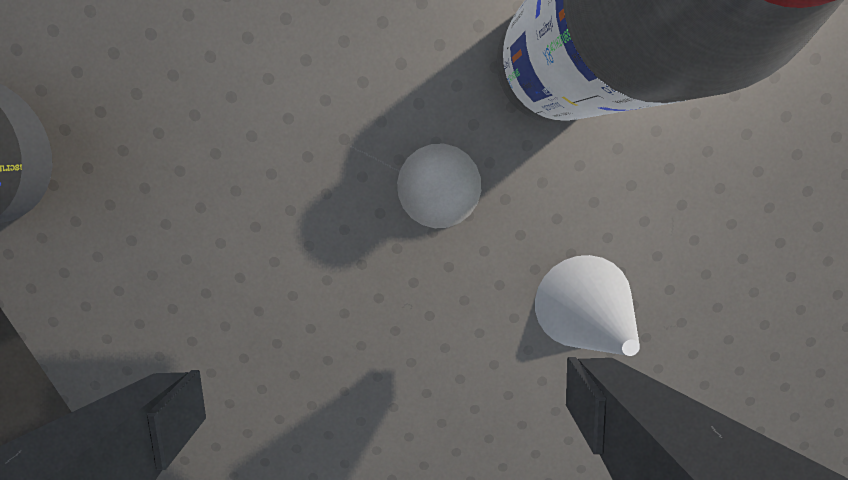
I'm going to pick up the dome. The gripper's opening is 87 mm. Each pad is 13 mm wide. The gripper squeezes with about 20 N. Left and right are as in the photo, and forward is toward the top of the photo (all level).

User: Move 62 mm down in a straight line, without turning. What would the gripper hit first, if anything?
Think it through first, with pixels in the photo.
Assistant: Path of the gripper's tip: (385, 387) to (397, 302)
Height above the table: 93 mm to 31 mm
Nothing is in the way.
Answer: Nothing
